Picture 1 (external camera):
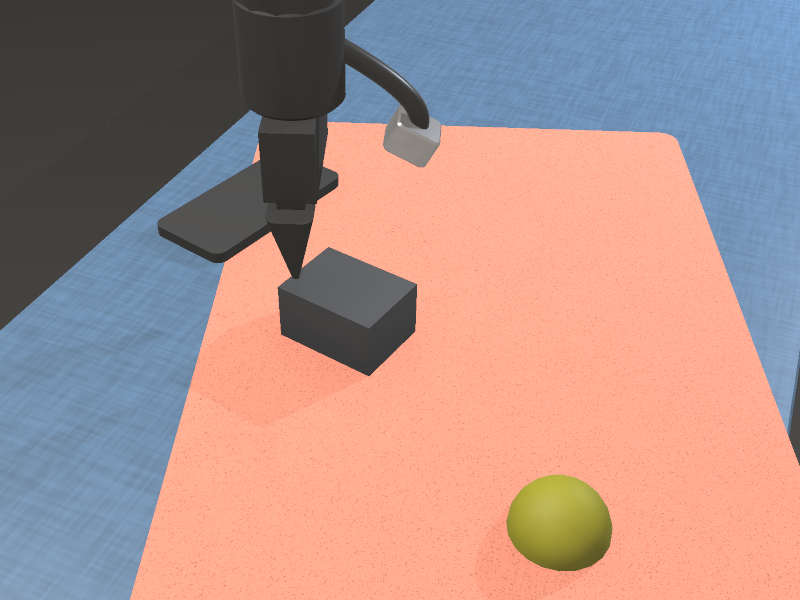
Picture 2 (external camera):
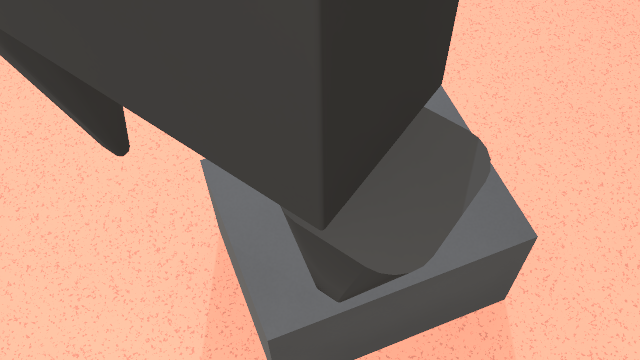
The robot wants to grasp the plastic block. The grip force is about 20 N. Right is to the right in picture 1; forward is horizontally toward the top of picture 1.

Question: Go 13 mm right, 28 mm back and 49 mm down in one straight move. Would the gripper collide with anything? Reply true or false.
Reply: true
